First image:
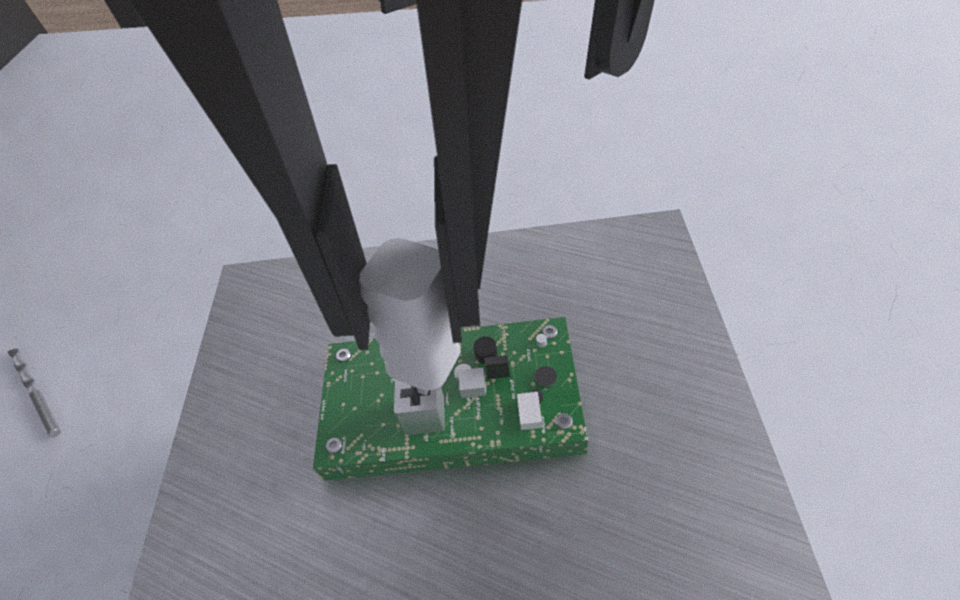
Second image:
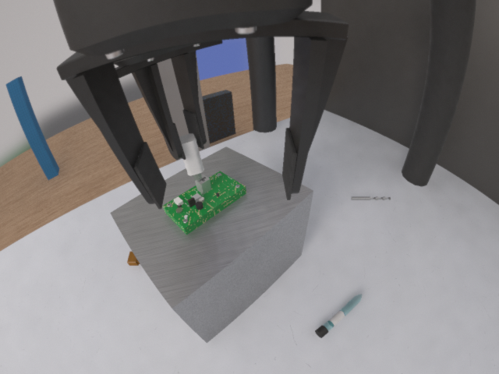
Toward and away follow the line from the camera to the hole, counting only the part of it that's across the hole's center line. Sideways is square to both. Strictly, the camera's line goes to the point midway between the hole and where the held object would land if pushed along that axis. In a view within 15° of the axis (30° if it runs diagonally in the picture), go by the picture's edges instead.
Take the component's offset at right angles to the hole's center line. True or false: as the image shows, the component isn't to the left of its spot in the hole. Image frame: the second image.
False
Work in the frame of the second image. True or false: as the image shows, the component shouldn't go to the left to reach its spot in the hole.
True
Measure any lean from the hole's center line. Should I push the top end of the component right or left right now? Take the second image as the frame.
Right
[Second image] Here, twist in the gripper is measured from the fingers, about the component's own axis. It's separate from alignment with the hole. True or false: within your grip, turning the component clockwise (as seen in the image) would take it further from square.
True
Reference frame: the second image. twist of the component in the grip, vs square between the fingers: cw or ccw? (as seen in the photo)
cw
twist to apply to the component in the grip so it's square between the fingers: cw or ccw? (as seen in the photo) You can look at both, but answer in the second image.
ccw
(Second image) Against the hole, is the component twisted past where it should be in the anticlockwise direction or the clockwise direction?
clockwise
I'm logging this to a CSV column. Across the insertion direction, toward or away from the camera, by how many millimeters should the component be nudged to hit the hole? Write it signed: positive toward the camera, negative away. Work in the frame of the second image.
-2
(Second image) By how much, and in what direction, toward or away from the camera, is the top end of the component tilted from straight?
2° toward the camera
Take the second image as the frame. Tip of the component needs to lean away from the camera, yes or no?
No
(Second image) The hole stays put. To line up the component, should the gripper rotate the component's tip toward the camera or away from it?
Rotate the tip 2° toward the camera.
